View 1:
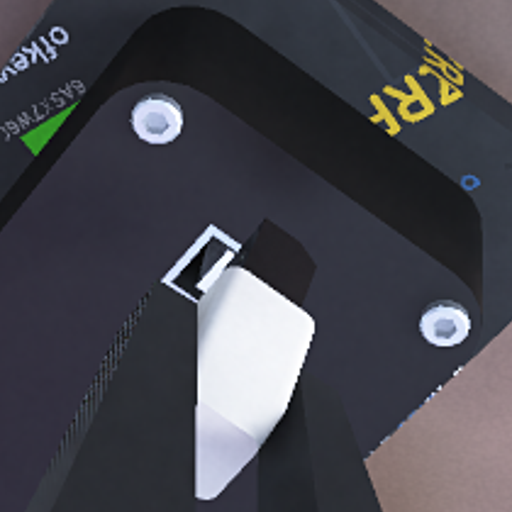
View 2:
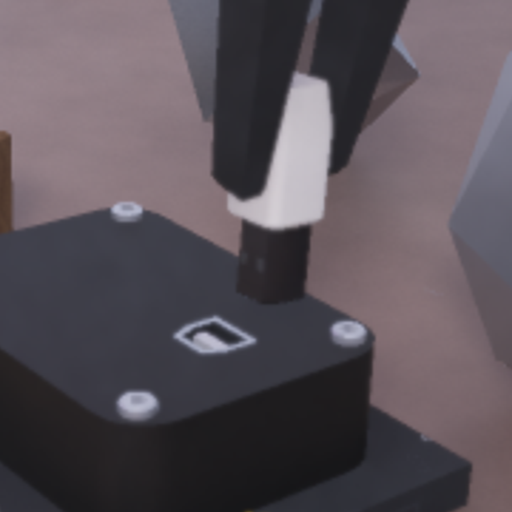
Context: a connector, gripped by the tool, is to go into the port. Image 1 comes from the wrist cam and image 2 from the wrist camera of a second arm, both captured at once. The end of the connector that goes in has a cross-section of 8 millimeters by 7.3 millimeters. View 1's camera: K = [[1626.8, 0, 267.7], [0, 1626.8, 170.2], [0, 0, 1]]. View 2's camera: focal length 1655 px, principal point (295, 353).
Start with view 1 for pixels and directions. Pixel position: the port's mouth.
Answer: (218, 277)
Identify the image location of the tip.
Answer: (273, 262)
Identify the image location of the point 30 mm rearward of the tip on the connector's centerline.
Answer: (200, 435)
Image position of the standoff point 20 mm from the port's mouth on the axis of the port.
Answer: (191, 382)
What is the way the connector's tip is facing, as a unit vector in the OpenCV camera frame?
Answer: [0.22, -0.46, 0.86]
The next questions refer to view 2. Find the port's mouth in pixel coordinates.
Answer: (212, 336)
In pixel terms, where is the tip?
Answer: (267, 294)
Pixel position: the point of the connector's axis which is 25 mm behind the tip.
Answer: (282, 126)
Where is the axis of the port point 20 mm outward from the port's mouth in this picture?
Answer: (215, 215)
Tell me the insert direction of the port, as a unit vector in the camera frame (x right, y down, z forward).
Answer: [-0.05, 0.89, 0.45]
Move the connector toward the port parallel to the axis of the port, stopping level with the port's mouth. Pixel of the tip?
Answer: (264, 368)
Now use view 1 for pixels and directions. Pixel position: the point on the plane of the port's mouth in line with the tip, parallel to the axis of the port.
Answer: (286, 204)
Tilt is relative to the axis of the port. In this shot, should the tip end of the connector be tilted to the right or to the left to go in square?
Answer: It should be tilted to the left.
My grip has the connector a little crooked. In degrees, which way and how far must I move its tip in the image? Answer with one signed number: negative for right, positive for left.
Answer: 6°
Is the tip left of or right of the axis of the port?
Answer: right
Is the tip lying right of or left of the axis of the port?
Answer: right
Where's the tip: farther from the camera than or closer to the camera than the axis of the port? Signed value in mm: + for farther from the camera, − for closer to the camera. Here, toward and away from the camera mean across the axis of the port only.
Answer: -11.4
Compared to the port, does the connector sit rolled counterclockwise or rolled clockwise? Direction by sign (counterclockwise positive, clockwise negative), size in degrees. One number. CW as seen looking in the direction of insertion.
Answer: 3
